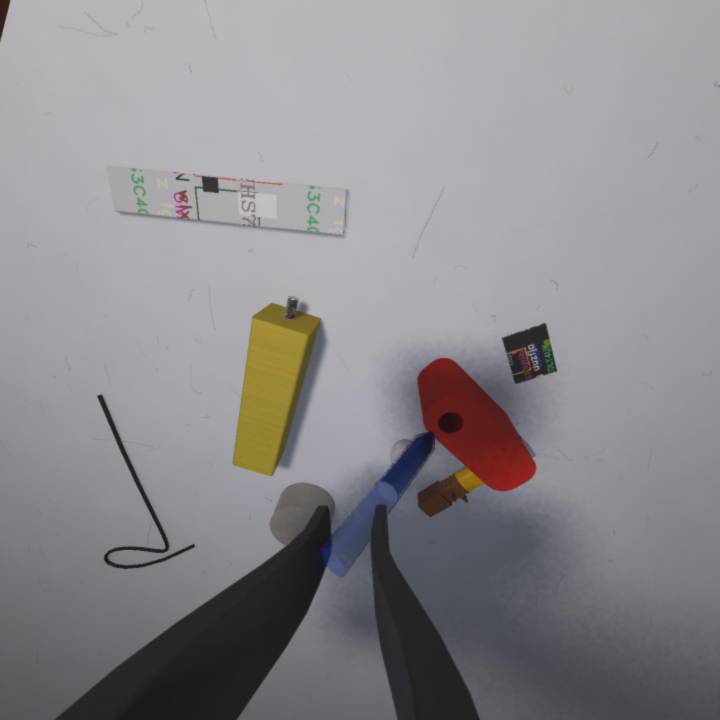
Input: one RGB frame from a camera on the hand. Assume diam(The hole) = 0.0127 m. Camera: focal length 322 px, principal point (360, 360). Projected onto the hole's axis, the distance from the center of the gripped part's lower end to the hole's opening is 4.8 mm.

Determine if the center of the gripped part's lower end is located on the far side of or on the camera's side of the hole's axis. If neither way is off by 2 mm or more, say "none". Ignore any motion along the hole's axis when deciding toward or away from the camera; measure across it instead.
none
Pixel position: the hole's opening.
(450, 423)
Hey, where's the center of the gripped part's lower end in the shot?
(432, 433)
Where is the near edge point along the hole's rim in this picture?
(448, 412)
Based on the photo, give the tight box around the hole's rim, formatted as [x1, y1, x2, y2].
[437, 412, 463, 433]
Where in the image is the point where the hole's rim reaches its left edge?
(438, 425)
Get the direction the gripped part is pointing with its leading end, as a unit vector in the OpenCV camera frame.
[0.58, -0.36, 0.73]
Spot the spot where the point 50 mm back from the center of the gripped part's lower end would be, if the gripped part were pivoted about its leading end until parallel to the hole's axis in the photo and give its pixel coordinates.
(447, 518)
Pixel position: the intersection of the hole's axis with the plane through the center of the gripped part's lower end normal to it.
(452, 428)
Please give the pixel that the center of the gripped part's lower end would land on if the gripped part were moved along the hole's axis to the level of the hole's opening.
(431, 427)
